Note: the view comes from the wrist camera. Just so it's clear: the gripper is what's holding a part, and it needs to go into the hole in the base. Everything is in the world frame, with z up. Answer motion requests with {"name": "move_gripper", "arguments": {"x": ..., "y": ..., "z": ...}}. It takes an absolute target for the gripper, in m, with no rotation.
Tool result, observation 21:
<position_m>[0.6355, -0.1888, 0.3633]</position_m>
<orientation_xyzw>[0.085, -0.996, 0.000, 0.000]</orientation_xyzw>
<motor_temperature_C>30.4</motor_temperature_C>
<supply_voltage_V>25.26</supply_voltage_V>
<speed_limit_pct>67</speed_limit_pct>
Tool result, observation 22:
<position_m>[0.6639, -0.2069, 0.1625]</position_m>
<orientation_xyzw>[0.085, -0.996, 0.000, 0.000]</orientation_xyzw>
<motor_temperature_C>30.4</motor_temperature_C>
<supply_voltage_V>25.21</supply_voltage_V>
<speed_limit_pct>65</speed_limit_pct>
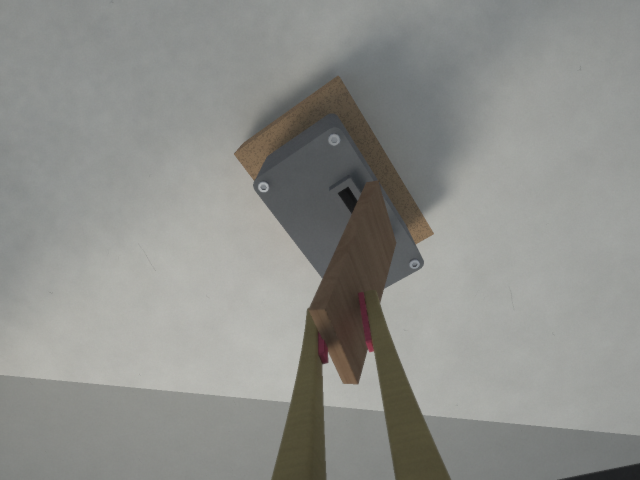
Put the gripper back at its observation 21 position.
{"name": "move_gripper", "arguments": {"x": 0.6355, "y": -0.1888, "z": 0.3633}}

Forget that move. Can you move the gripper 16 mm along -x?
{"name": "move_gripper", "arguments": {"x": 0.6479, "y": -0.2069, "z": 0.1625}}
